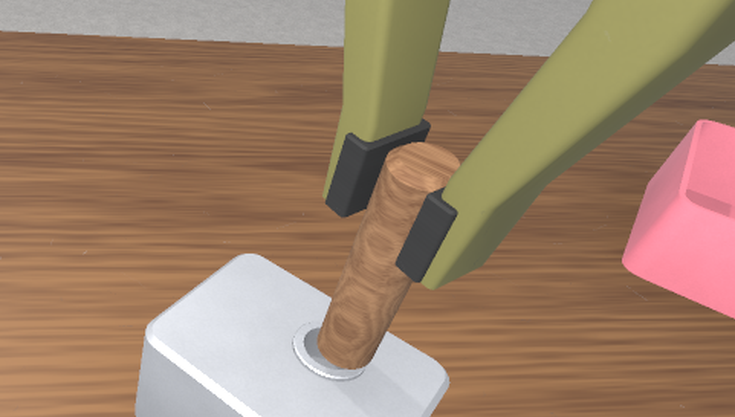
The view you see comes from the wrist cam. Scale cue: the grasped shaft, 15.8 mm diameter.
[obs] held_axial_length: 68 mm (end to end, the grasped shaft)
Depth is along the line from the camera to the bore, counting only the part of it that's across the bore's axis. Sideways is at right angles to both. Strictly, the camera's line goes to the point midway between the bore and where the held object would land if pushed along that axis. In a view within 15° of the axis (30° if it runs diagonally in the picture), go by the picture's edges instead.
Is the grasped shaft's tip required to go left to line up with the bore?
Yes
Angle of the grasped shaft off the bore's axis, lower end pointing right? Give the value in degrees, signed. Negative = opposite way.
1
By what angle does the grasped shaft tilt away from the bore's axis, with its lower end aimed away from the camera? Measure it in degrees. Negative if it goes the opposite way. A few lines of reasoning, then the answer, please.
If it were straight, the grasped shaft would be seen about 46° from end-on
It's seen about 39° from end-on
Its rear end leans 46 - 39 = 7° toward the camera, so its lower end points away from the camera
=> 7
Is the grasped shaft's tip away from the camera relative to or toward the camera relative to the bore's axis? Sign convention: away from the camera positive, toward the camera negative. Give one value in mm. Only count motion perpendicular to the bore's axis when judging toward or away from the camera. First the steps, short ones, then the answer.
Lower end at (343, 349), bore at (330, 347)
Gap along the axis ≈ 3.7 mm
Pushed straight in, it lands at (339, 357)
Its miss has a component of 5.4 px toward the camera
Scale that way ≈ 2.39 px/mm
Offset = 5.4 / 2.39 = 2.3 mm
=> -2.3
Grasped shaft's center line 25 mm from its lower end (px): (368, 294)
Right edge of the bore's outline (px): (357, 360)
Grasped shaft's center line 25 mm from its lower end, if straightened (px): (373, 288)
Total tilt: 7 degrees
